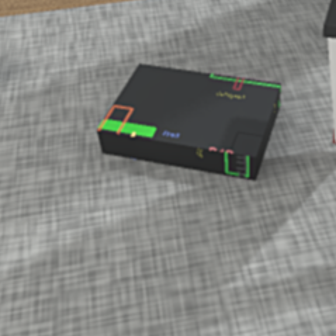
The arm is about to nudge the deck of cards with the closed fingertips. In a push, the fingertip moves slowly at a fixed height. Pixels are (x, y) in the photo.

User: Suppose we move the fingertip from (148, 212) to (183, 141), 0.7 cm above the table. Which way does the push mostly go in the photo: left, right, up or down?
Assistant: up

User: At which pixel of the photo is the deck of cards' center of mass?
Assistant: (193, 117)

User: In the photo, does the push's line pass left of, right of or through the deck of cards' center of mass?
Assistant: Through it

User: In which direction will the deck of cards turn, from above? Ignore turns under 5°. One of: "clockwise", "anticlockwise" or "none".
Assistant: none
